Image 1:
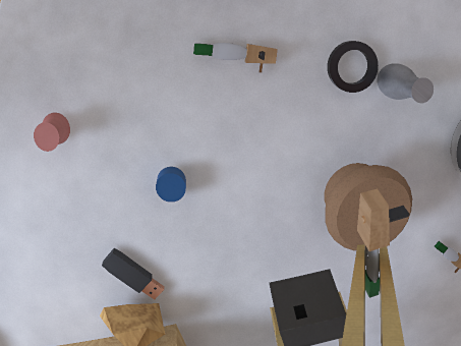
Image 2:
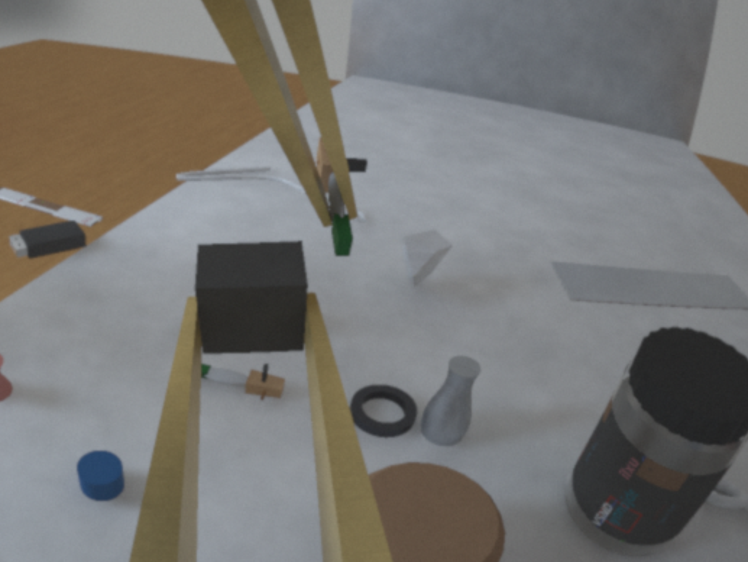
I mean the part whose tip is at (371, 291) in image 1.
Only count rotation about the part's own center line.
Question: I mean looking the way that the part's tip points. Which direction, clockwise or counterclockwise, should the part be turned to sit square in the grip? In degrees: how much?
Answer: 23° clockwise
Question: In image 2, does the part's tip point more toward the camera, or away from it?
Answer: toward
